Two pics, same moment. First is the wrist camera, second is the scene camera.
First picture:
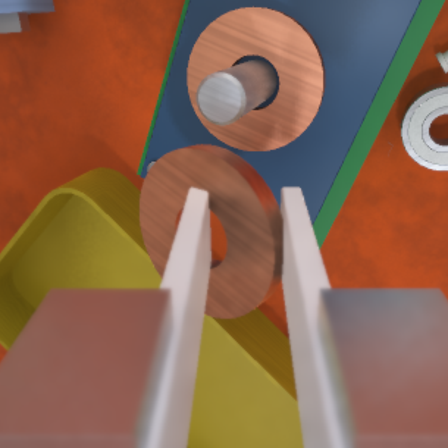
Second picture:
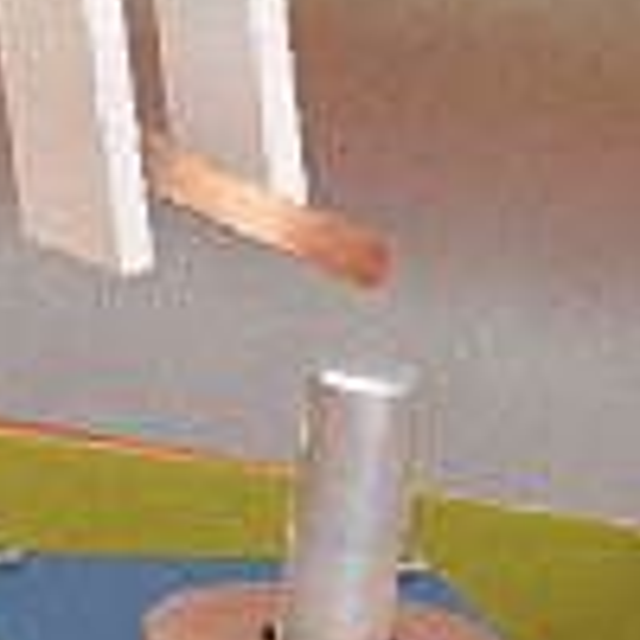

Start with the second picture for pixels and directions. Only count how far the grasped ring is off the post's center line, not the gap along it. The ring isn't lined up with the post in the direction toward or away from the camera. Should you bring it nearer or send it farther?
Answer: Nearer

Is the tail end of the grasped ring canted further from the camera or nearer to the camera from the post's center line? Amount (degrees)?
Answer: further, 13 degrees

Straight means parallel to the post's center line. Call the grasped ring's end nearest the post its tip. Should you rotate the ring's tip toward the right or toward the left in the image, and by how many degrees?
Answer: Toward the right, 17°

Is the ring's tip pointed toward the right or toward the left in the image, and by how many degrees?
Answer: Toward the left, 17°
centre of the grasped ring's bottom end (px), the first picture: (215, 229)
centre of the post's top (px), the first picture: (219, 99)
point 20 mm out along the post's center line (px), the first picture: (187, 116)
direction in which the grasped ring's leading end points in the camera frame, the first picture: [0.60, -0.27, 0.76]
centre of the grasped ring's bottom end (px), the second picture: (208, 215)
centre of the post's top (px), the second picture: (368, 367)
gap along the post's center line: 0.9 cm
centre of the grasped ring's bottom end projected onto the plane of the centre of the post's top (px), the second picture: (198, 296)
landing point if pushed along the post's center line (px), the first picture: (226, 215)

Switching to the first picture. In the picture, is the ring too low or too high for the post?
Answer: It's too low in the picture.

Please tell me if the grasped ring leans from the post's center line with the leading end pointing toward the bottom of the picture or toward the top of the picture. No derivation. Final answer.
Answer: down
